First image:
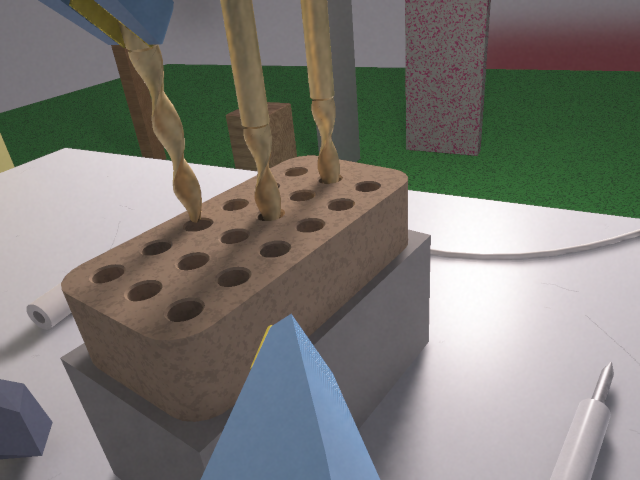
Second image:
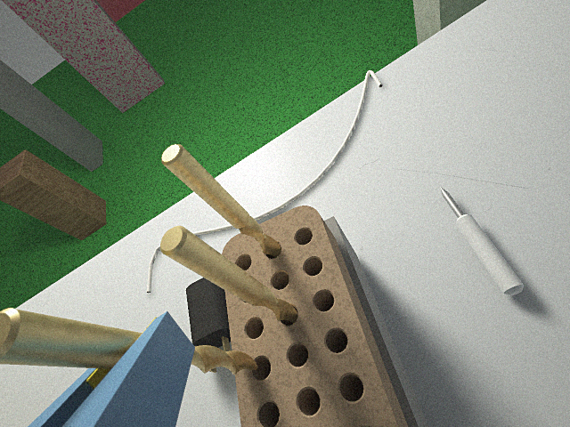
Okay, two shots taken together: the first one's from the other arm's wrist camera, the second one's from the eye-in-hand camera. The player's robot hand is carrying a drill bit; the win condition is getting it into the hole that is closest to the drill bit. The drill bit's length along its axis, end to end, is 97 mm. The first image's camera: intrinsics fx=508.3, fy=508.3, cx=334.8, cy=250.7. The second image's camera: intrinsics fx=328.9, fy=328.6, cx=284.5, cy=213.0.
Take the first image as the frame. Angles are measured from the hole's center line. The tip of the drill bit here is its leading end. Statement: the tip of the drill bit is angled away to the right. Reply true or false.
true
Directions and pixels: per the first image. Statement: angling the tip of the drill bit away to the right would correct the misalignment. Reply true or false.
false
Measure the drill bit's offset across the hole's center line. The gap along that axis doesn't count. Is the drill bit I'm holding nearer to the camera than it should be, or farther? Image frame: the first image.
It's farther than it should be.
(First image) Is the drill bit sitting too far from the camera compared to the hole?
Yes
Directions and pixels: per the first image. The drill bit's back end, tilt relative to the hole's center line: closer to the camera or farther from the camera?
closer
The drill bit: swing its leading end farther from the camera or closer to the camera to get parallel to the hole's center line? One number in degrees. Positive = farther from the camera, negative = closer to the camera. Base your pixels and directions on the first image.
-7
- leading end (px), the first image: (195, 216)
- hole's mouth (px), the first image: (198, 224)
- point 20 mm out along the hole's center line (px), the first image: (183, 165)
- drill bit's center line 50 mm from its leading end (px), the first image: (147, 61)
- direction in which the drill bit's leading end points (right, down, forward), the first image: [0.09, 0.79, 0.61]
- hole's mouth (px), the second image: (260, 368)
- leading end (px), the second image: (248, 364)
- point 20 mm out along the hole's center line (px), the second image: (234, 360)
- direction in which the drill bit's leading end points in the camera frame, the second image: [0.32, 0.43, 0.84]
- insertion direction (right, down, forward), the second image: [0.41, 0.50, 0.77]
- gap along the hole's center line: 1 mm
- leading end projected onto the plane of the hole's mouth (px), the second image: (249, 364)
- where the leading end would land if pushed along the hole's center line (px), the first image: (195, 217)
